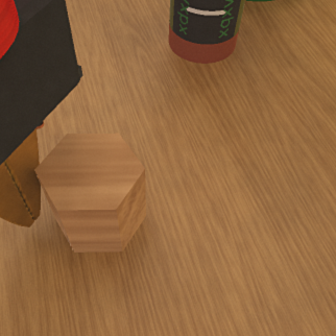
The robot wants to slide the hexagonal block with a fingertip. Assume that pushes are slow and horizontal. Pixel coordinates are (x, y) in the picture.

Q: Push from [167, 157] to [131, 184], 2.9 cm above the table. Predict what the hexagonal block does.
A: It slides, and turns clockwise by about 20° (seen from above).
